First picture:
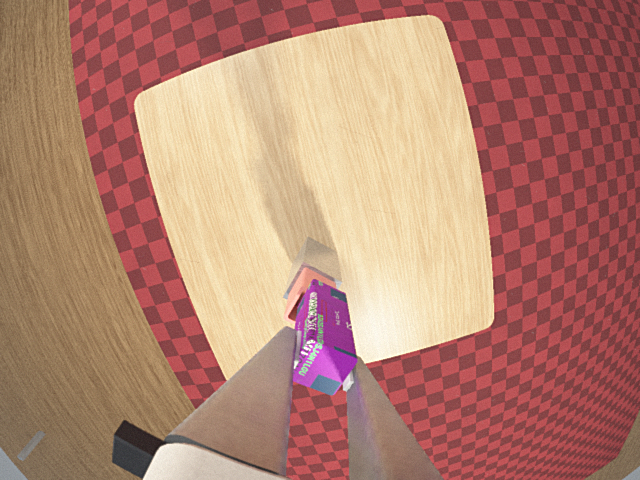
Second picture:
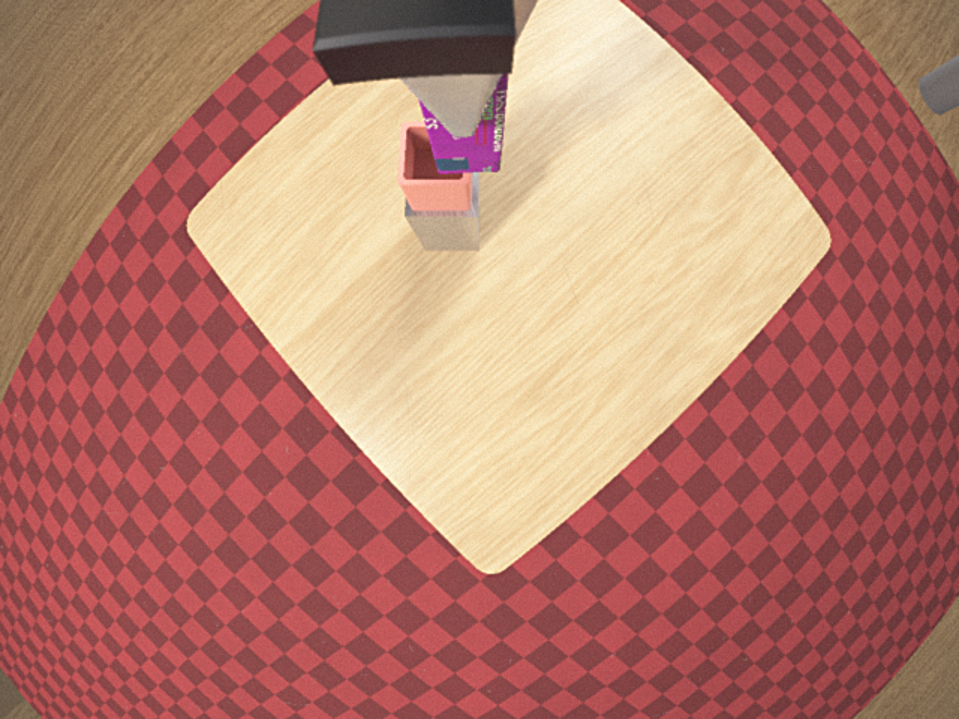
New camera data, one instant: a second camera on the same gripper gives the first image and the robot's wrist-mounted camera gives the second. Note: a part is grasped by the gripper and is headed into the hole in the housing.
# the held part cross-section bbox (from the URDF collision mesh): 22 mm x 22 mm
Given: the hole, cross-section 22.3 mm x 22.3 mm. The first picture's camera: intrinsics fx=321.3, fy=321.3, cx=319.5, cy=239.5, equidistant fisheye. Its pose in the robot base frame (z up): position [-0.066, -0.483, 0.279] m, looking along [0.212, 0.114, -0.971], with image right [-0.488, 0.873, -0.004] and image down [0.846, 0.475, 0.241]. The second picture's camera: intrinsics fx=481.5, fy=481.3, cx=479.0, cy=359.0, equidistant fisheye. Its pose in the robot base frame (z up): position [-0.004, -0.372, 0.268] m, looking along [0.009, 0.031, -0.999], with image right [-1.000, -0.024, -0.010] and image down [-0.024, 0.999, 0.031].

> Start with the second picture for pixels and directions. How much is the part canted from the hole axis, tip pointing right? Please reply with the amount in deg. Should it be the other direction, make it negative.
0

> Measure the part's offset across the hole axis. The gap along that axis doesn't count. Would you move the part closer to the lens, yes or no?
No

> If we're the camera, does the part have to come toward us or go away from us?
away from us

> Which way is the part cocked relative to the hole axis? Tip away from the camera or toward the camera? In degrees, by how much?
0°

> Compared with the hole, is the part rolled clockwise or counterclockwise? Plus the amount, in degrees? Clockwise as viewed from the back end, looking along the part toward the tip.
counterclockwise, 2°

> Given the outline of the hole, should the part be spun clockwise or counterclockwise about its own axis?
clockwise
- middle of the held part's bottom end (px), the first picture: [321, 301]
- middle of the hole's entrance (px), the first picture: [310, 311]
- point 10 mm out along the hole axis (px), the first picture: [310, 319]
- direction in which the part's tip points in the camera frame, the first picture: [0.00, -0.24, 0.97]
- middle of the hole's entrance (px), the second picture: [434, 152]
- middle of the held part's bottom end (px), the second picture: [468, 144]
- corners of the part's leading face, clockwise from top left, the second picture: [437, 118], [498, 117], [500, 172], [437, 173]
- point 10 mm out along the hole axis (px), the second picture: [431, 141]
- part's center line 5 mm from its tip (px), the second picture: [468, 138]
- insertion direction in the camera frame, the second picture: [0.01, -0.03, 1.00]
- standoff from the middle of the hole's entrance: 8.5 mm
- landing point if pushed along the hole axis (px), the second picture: [469, 153]
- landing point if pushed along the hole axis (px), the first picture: [321, 295]
